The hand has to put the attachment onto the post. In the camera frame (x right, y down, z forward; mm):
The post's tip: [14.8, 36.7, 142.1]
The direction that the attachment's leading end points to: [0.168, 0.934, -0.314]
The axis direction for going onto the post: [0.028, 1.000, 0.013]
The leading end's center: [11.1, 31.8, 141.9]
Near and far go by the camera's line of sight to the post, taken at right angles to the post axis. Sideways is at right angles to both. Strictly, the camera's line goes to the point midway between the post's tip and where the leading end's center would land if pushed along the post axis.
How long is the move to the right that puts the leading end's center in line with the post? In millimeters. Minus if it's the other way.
3

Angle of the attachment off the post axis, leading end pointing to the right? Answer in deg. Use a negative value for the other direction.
10

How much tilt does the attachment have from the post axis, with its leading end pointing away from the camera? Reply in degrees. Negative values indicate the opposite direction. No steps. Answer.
-19
